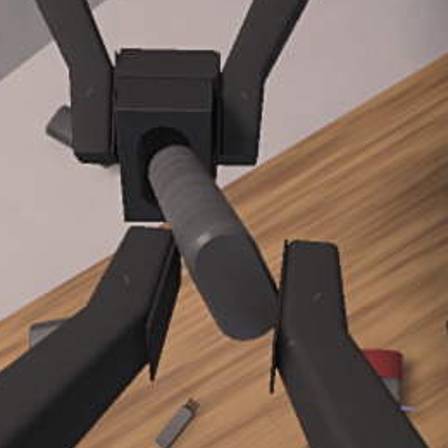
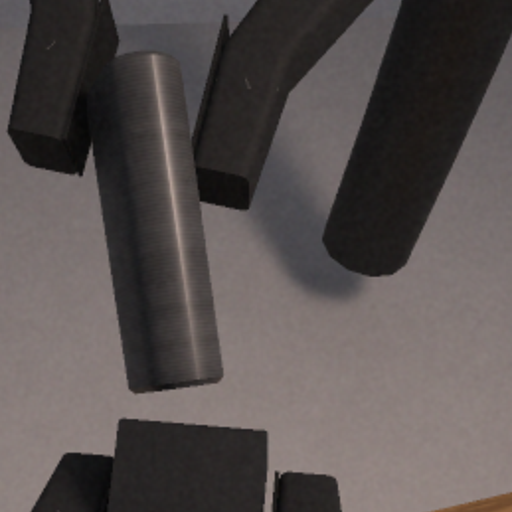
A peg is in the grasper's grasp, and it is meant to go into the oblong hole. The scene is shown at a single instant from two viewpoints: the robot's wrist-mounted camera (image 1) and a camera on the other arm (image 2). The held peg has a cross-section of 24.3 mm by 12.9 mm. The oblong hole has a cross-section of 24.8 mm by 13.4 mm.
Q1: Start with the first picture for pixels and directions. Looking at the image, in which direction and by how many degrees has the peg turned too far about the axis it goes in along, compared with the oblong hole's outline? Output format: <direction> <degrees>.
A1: counterclockwise 24
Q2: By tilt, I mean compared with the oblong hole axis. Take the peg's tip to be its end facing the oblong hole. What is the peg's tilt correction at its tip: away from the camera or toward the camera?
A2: The tip needs 17° toward the camera.
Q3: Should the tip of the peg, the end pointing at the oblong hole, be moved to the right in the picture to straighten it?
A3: Yes
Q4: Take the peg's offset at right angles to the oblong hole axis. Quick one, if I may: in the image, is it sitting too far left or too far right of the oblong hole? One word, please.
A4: right
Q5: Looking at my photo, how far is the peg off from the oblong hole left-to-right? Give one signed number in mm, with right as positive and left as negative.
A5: +5.4 mm
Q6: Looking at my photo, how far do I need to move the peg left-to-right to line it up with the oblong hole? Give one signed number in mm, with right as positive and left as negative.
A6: -5.4 mm
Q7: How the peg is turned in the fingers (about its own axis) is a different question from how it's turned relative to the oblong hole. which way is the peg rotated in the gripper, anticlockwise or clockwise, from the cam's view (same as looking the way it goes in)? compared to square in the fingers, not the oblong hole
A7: anticlockwise
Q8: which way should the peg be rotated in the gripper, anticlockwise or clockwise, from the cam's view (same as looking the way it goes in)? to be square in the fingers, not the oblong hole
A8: clockwise
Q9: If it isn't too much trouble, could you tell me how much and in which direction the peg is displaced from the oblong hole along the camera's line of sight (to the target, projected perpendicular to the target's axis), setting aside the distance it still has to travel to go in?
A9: 0.9 mm toward the camera
